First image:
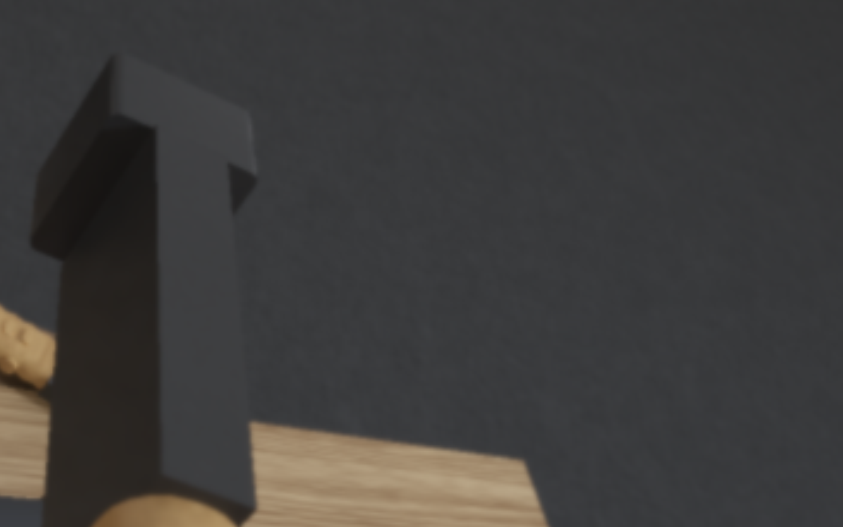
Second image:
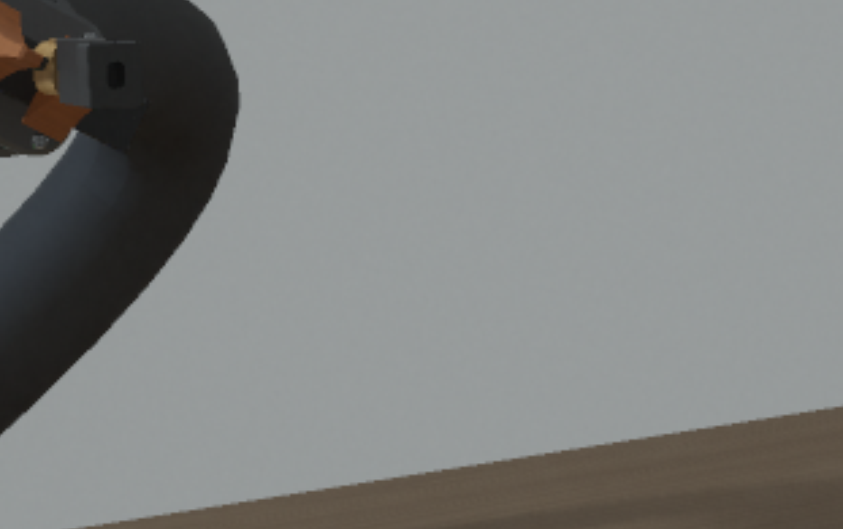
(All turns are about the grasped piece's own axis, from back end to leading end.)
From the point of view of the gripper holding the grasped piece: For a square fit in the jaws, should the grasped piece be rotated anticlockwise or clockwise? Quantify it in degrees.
30° anticlockwise
